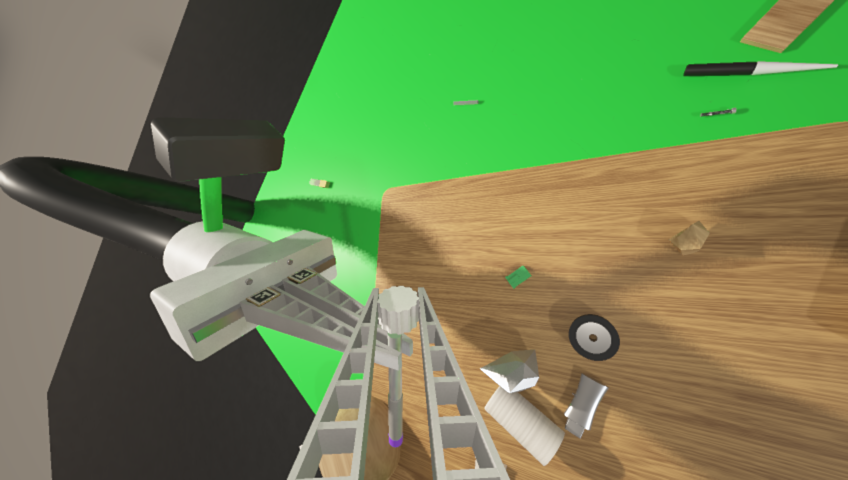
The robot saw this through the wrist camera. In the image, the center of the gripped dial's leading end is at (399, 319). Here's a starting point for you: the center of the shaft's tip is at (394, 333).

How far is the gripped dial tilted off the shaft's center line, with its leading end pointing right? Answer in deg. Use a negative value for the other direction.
2
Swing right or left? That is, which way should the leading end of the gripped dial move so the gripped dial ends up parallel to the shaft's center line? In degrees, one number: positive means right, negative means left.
-2
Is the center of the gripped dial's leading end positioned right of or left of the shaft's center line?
Right
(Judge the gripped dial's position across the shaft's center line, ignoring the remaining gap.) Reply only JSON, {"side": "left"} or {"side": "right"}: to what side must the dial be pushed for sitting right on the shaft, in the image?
{"side": "left"}
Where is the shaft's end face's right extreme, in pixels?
(402, 332)
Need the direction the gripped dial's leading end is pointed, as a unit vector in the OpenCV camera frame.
[0.01, 0.89, 0.46]
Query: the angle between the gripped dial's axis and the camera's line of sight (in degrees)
47
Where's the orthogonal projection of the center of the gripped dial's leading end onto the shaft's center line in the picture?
(394, 320)
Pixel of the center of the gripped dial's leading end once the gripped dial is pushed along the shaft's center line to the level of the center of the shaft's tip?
(399, 332)
